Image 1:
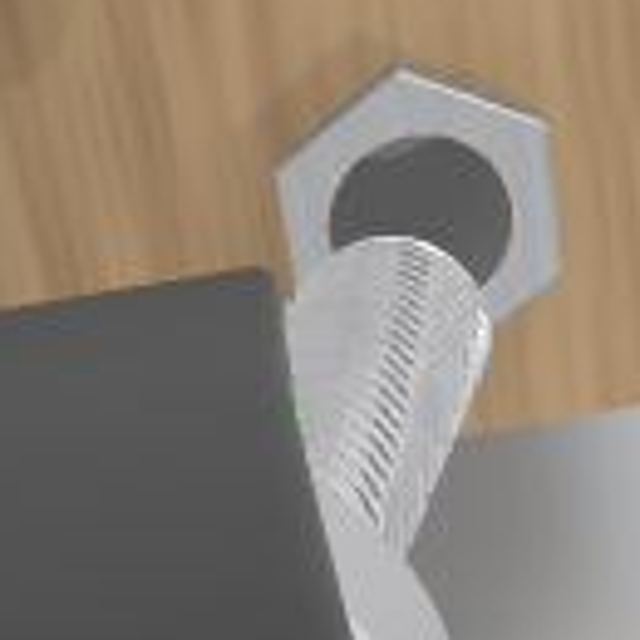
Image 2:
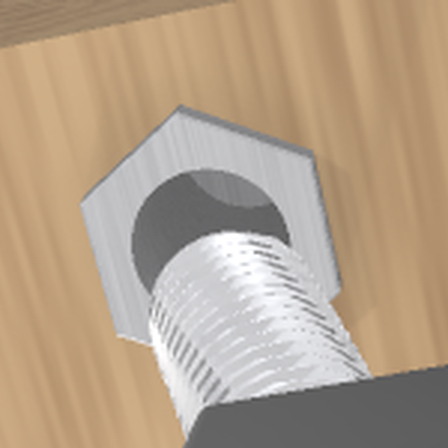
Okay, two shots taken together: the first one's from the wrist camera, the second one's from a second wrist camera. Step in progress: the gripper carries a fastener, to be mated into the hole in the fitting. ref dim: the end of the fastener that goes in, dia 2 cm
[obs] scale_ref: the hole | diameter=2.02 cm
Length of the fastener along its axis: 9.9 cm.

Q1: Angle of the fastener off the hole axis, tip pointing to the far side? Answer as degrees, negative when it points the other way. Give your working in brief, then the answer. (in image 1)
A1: Tip at [393, 330]
30 mm back along its center line: [336, 430]
If it were straight, that would be at [419, 455]
The difference has a component of 39.7 px to the near side
At about 10.59 px/mm, that's 39.7 / 10.59 = 3.7 mm
Its back end leans asin(3.7 / 30) = 7° that way, so its tip points to the far side
Answer: 7

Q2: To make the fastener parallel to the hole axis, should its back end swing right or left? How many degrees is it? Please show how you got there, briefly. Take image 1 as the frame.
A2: Tip at [393, 330]
30 mm back along its center line: [336, 430]
If it were straight, that would be at [419, 455]
The difference has a component of 74.7 px left
At about 11.6 px/mm, that's 74.7 / 11.6 = 6.4 mm
Its back end leans asin(6.4 / 30) = 12° that way, so its tip points right
Answer: 12 deg right

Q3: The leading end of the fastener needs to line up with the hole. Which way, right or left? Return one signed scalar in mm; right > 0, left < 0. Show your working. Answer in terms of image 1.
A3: Tip at [393, 330], hole at [420, 225]
Gap along the axis ≈ 29.2 mm
Pushed straight in, it lands at [374, 235]
Its miss has a component of 47.0 px left
Scale that way ≈ 9.18 px/mm
Offset = 47.0 / 9.18 = 5.1 mm
Answer: 5.1
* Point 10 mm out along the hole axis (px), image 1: [428, 255]
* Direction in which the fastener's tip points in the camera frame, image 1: [0.24, -0.43, 0.87]
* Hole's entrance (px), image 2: [211, 249]
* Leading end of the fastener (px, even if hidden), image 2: [233, 312]
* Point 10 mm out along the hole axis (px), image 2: [204, 272]
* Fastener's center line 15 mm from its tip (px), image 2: [257, 363]
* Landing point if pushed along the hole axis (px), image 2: [250, 241]

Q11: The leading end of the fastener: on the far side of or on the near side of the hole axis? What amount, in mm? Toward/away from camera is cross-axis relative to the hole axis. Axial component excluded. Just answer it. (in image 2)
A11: 2.6 mm to the near side

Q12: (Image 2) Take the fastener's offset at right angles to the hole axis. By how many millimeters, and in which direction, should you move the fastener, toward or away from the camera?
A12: 2.6 mm away from the camera
